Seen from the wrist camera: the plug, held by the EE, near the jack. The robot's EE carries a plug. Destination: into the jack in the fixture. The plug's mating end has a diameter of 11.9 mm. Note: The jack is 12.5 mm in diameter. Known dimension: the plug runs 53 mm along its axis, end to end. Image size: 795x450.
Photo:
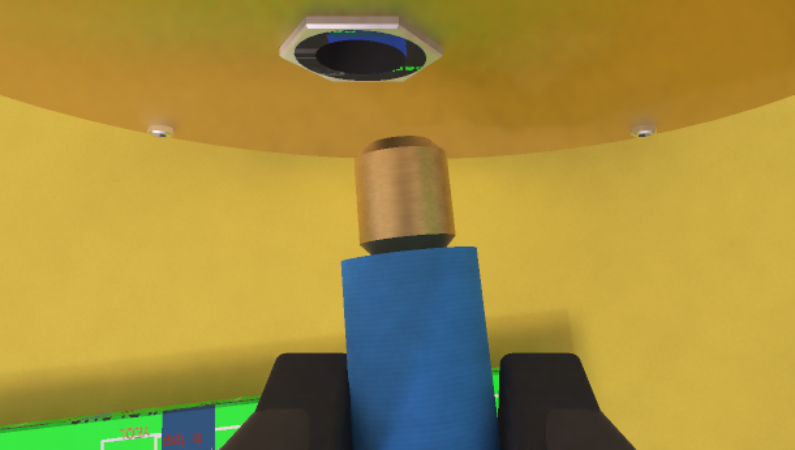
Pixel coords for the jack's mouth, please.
(361, 58)
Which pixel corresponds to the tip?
(399, 144)
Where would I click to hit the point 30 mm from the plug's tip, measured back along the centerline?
(422, 395)
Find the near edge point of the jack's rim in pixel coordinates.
(359, 39)
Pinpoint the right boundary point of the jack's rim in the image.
(405, 59)
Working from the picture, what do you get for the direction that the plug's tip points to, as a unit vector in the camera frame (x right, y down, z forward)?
[-0.10, -0.96, 0.26]
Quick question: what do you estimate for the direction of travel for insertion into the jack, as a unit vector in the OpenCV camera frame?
[0.00, -0.97, 0.26]
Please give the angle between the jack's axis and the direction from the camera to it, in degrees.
68°
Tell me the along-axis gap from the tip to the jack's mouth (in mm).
13.0 mm
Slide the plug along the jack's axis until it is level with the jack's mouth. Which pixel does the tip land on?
(400, 50)
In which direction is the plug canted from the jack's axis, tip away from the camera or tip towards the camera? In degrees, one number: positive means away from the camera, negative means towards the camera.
1
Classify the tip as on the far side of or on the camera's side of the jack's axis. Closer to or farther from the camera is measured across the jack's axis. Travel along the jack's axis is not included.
Camera's side
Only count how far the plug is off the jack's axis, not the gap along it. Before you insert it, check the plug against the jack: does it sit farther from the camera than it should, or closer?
Closer
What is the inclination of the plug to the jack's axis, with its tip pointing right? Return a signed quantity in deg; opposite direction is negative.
-6
